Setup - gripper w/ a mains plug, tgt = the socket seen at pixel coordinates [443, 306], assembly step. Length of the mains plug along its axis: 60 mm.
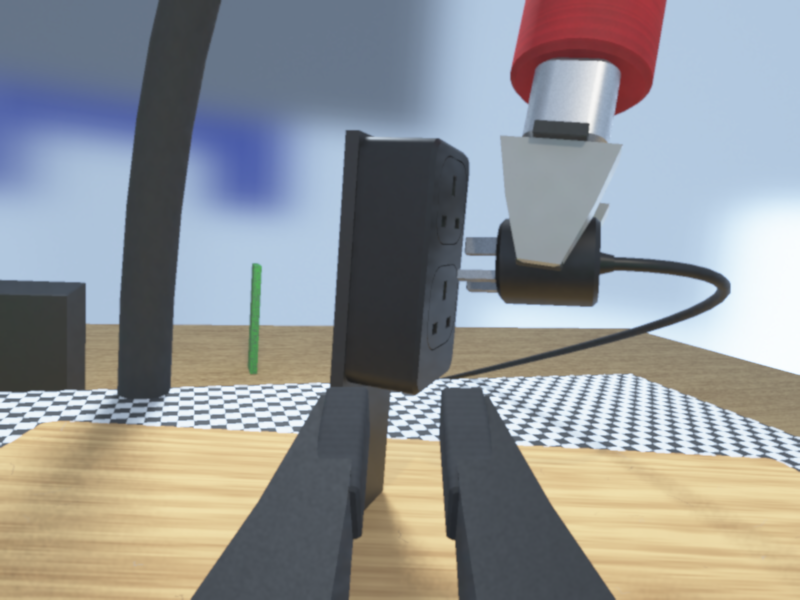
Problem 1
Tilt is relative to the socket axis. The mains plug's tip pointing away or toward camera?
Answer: toward

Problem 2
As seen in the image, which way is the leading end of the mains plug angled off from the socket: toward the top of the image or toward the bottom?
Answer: bottom

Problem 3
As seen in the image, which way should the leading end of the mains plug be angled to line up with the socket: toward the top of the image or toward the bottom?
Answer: top

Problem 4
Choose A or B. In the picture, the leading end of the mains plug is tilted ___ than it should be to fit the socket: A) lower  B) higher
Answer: A

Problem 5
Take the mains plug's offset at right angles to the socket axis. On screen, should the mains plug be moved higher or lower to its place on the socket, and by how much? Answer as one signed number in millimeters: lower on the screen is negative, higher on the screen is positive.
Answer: -22.1 mm

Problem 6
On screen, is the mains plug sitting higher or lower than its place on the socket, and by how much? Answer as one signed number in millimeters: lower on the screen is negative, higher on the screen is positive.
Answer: +22.1 mm

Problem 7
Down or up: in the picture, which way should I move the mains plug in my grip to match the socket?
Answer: down

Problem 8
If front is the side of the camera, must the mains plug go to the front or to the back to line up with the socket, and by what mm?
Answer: To the back, 2.7 mm.
